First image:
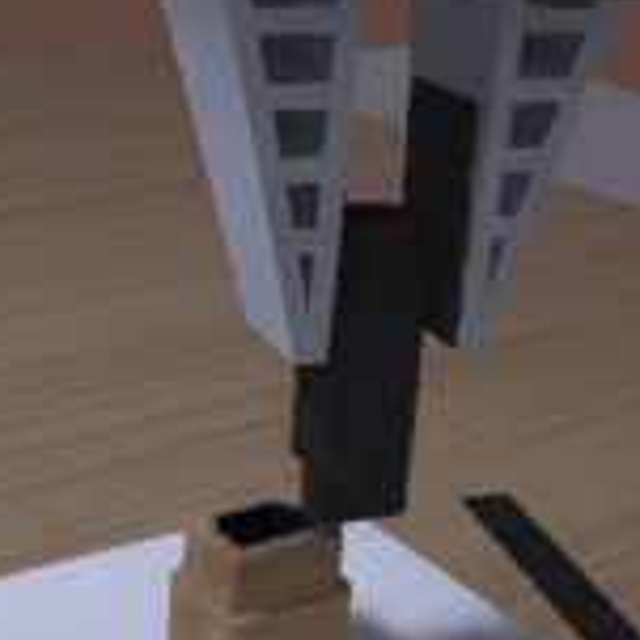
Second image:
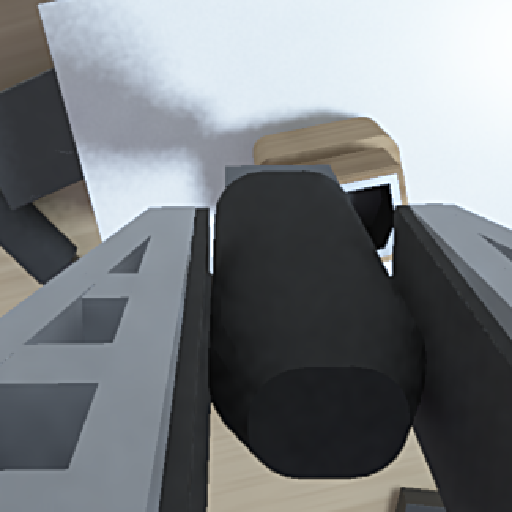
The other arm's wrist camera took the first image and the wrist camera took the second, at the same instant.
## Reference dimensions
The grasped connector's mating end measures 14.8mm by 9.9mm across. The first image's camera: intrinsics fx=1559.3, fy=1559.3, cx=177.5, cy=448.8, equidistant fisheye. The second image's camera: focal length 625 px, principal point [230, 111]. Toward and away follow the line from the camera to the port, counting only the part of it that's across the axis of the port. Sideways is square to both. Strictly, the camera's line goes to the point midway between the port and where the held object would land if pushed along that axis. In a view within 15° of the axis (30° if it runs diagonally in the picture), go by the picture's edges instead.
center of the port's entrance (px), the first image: [264, 522]
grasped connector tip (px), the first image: [346, 507]
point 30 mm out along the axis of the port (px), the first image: [274, 339]
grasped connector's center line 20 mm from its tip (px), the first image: [356, 385]
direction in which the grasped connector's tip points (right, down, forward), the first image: [-0.03, 0.90, 0.43]
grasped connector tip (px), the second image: [277, 197]
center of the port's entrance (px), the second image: [345, 224]
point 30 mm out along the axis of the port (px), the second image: [397, 336]
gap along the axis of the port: 4 mm
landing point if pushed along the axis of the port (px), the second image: [275, 188]
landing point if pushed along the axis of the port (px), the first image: [344, 530]

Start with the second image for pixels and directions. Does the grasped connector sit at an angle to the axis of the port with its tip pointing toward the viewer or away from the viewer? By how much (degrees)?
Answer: 0.0°

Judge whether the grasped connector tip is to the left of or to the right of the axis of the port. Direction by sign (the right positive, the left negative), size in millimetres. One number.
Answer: -8

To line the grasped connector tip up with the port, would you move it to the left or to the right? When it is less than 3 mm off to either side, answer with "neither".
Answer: right

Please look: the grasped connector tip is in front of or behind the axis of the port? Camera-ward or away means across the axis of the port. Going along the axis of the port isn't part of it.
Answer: in front

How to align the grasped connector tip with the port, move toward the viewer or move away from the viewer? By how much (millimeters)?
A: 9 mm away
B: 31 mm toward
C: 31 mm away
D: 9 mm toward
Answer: A

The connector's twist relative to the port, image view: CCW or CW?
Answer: CW

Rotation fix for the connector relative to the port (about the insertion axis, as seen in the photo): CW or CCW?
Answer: CCW

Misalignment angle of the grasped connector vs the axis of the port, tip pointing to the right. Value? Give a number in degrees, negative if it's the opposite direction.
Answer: 0.0

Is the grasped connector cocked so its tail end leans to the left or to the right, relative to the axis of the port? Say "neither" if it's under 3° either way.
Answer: neither

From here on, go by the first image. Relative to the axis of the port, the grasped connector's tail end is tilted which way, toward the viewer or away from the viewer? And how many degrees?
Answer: 0.0°

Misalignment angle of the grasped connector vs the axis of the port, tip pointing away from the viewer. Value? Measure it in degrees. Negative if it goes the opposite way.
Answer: 0.0
